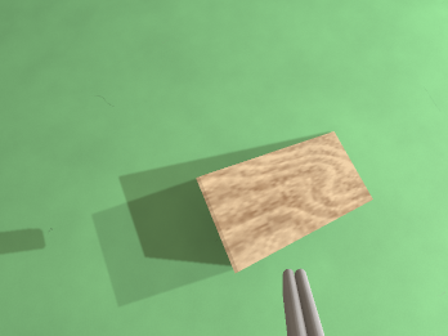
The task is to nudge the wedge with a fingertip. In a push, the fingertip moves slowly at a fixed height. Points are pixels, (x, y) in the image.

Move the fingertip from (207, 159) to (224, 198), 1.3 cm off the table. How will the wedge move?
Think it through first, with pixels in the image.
In the image, it goes mostly down.
The center of mass is at (271, 201).
The push's line passes left of the center of mass.
Pushing down, left of the center of mass, turns it counterclockwise.
Answer: It slides, and turns counterclockwise by about 20° (seen from above).
